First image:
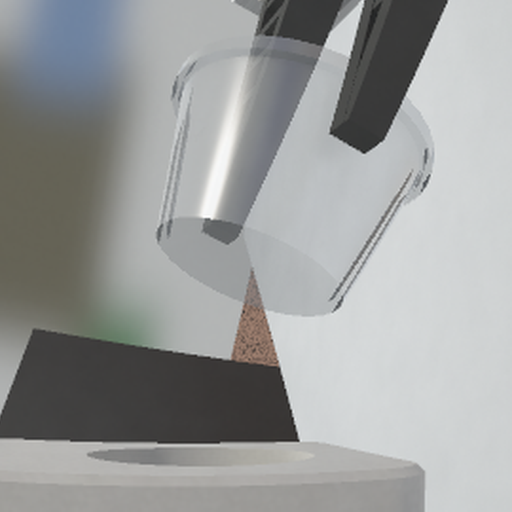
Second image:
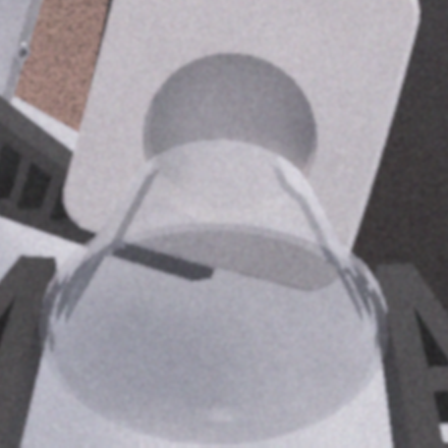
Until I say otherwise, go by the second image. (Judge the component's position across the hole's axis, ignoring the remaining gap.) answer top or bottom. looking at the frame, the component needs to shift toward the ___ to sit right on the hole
top

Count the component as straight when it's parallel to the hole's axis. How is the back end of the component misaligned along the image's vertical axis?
Tilted down

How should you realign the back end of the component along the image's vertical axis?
Tilt it up

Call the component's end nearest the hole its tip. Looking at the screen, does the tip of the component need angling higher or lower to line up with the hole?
Lower

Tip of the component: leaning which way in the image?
Left

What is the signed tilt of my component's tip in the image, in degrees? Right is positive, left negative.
-3°
